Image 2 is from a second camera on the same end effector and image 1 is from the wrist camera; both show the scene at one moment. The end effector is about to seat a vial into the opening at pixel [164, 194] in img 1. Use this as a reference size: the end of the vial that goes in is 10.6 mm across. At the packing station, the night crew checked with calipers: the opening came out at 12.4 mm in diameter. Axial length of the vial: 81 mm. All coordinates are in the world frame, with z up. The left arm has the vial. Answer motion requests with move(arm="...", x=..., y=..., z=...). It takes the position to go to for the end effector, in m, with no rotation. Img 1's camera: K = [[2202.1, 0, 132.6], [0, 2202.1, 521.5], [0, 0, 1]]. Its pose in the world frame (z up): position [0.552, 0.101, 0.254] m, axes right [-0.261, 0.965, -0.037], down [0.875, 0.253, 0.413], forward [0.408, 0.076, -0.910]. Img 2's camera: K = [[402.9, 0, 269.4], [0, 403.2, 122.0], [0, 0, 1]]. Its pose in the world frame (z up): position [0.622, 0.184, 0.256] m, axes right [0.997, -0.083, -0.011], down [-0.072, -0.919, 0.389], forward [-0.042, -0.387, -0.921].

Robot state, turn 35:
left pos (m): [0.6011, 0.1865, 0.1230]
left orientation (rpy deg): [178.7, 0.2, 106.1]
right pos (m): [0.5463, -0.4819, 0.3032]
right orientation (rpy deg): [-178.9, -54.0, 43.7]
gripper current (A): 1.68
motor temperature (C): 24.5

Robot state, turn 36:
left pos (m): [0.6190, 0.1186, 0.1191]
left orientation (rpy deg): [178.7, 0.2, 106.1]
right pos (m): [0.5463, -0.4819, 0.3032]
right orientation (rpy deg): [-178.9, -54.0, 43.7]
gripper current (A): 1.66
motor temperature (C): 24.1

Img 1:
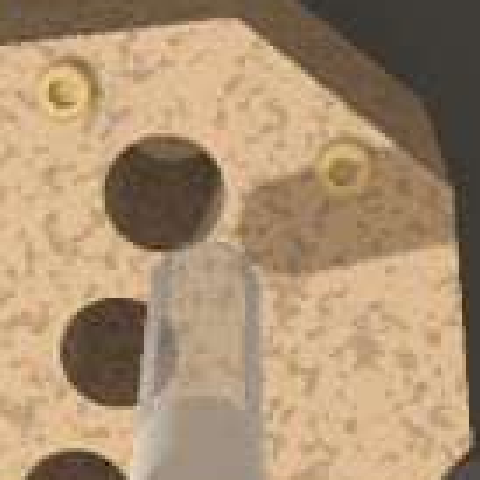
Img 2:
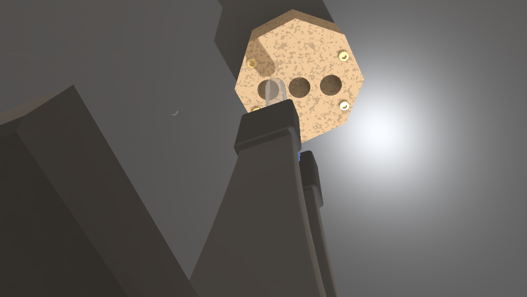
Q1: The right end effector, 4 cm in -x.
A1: move(arm="right", x=0.5063, y=-0.4819, z=0.3032)

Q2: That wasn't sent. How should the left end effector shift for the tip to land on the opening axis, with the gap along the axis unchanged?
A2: move(arm="left", x=0.6145, y=0.1130, z=0.1191)
